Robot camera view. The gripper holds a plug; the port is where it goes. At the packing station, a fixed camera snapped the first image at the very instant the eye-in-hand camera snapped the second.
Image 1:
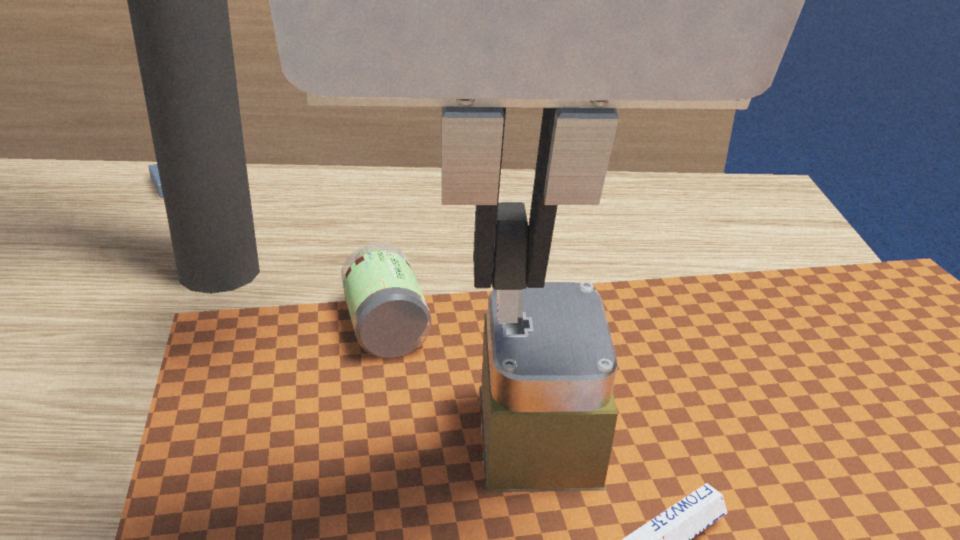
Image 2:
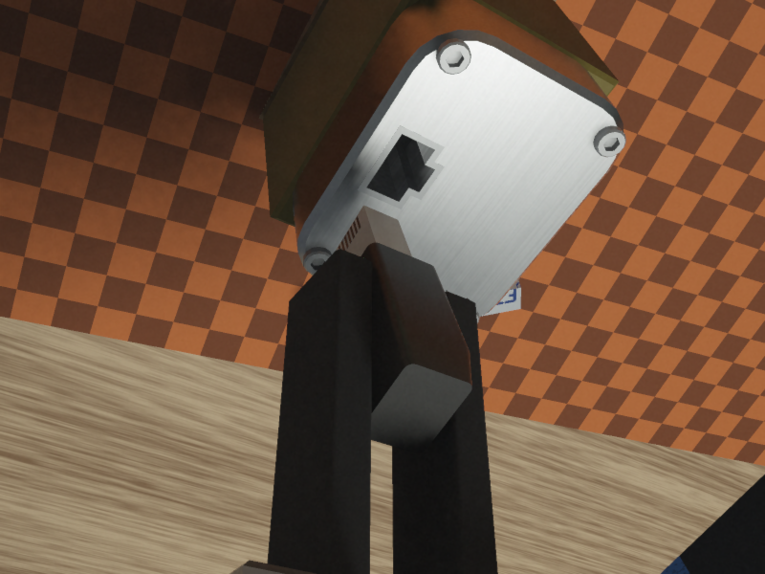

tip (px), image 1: [506, 314]
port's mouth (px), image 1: [514, 324]
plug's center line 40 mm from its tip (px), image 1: [510, 215]
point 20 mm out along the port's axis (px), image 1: [517, 281]
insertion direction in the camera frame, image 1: [-0.03, 0.80, 0.60]
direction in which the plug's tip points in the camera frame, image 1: [-0.01, 0.85, 0.53]
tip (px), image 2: [363, 239]
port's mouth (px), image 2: [400, 168]
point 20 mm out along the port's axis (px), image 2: [420, 236]
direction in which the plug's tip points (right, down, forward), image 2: [-0.18, -0.56, 0.81]
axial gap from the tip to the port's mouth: 12.3 mm
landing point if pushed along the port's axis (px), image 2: [354, 198]
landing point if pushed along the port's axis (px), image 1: [505, 340]
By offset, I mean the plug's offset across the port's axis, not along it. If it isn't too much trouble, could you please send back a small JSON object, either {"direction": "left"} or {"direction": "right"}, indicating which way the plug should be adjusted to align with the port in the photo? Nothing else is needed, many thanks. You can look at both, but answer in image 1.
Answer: {"direction": "right"}
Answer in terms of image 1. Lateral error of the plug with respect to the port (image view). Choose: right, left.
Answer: Left
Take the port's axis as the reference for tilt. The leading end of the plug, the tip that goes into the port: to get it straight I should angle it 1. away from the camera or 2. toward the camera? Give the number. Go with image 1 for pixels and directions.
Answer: 1
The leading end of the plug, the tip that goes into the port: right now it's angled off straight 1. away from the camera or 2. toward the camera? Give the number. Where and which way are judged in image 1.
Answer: 2
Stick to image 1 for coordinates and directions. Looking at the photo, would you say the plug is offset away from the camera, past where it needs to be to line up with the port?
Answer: No
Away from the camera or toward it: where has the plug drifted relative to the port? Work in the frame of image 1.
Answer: Toward it
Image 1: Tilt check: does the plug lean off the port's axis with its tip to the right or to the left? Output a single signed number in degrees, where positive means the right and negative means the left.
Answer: +1
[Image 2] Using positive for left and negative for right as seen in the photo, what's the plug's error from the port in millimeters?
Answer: +9.1 mm
